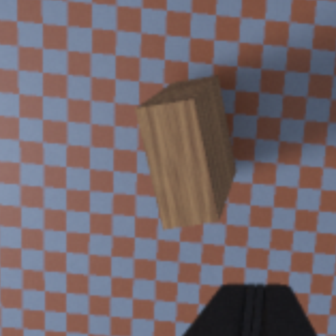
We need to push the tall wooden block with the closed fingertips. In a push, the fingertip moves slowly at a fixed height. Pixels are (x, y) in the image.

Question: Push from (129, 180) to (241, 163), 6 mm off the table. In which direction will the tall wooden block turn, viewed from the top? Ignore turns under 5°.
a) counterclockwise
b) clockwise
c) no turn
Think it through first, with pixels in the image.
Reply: In the image, it goes mostly right.
The center of mass is at (193, 144). Projected to the push's height, it's at (203, 130).
The push's line passes below the center of mass.
Pushing right, below the center of mass, turns it counterclockwise.
Answer: a
